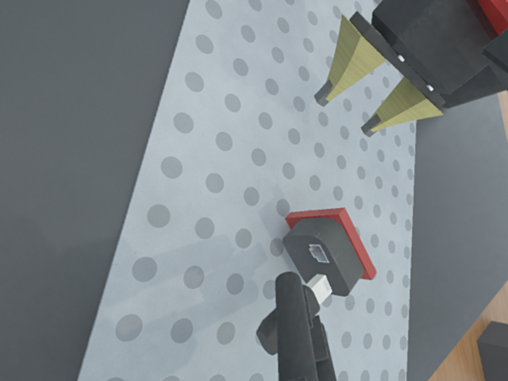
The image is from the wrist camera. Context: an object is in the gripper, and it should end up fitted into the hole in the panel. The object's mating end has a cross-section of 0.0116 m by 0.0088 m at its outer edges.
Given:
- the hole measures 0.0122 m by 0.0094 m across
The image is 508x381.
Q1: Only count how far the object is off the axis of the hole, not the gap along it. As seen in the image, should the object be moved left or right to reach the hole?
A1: Left

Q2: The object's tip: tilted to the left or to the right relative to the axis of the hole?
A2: Right

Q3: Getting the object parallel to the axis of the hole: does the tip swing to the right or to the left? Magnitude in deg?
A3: Left, 6°

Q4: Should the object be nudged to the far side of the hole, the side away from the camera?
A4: No

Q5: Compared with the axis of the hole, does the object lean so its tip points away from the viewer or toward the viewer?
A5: Away

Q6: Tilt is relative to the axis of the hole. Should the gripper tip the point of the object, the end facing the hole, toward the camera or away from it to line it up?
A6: Toward the camera

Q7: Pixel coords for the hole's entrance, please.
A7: (319, 253)

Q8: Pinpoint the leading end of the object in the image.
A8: (324, 282)

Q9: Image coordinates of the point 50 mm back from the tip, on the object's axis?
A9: (269, 338)

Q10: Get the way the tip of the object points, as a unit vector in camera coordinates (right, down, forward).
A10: [0.71, -0.41, 0.57]

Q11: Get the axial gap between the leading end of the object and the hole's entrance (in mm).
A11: 11.3 mm

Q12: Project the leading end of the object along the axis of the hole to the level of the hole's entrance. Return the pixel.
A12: (334, 270)

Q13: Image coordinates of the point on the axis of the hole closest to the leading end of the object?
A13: (309, 265)
